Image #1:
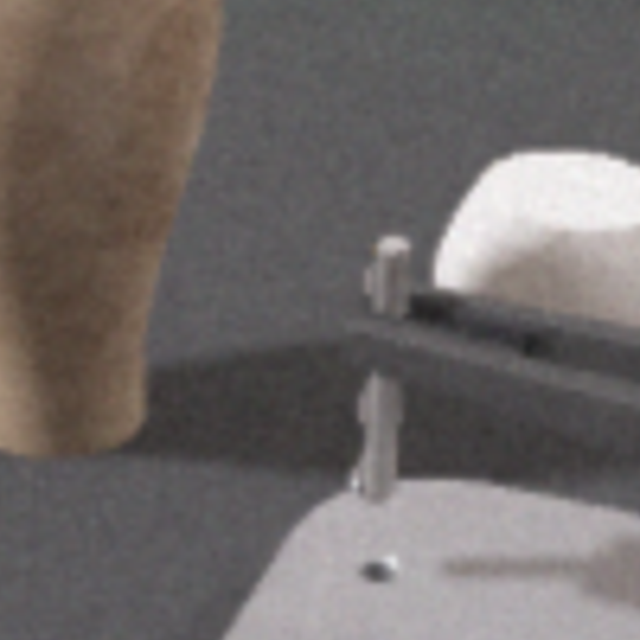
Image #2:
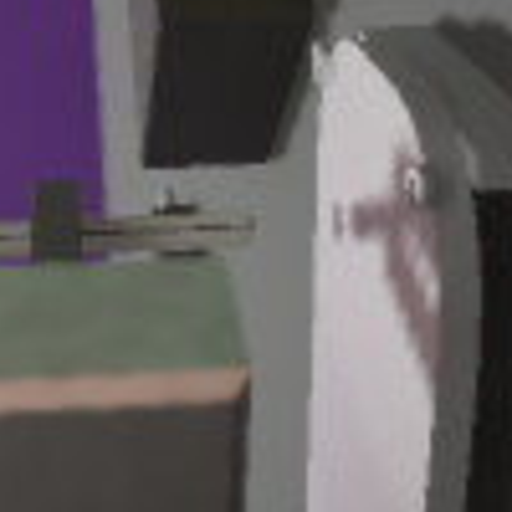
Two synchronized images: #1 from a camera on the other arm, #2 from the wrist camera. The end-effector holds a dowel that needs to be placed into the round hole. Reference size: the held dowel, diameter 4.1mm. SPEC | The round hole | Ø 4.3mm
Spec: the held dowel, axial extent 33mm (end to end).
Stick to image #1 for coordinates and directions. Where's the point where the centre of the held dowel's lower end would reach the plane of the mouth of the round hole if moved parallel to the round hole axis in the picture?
[371, 570]
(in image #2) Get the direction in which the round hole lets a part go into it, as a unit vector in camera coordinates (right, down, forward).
[1.00, -0.05, 0.04]
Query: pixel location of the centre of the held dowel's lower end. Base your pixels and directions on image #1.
[375, 502]
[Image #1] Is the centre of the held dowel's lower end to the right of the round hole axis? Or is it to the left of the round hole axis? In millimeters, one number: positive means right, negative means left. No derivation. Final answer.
-0.8
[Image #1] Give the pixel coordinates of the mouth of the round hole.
[378, 569]
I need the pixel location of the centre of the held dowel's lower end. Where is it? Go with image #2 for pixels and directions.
[257, 228]
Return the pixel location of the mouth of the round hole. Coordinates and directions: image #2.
[337, 222]
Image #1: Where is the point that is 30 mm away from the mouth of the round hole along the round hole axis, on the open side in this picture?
[392, 338]
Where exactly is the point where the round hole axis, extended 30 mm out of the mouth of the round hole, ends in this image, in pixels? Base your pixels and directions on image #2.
[73, 236]
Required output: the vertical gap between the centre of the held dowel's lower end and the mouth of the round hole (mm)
9.1 mm
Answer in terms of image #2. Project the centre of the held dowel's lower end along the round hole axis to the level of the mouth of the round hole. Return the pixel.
[335, 224]
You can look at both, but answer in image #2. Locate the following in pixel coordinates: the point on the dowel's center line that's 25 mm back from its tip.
[37, 238]
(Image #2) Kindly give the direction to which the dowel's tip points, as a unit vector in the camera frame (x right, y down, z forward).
[1.00, -0.04, 0.04]
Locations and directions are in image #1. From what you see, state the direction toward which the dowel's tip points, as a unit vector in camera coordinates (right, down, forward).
[-0.05, 0.90, 0.44]
